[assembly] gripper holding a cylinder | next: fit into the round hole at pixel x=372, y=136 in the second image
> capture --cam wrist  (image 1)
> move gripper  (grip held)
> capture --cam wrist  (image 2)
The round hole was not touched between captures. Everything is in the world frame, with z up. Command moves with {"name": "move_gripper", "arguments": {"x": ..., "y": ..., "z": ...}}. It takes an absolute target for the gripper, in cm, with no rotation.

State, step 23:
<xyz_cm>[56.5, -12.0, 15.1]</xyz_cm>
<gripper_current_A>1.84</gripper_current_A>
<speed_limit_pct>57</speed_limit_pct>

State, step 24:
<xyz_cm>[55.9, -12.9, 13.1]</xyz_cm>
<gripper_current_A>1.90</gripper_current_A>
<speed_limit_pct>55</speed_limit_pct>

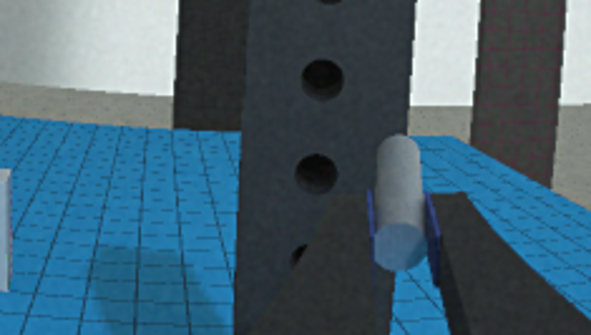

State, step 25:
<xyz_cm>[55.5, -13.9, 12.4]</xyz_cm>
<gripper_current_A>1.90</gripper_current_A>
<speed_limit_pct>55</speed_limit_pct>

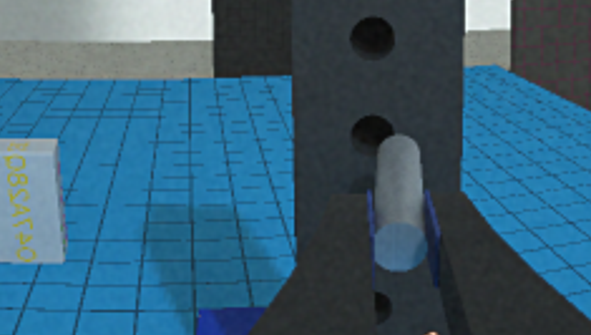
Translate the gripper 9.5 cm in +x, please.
{"name": "move_gripper", "arguments": {"x": 65.0, "y": -13.9, "z": 12.4}}

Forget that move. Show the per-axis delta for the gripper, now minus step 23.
[-1.0, -1.9, -2.7]

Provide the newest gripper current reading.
1.90 A
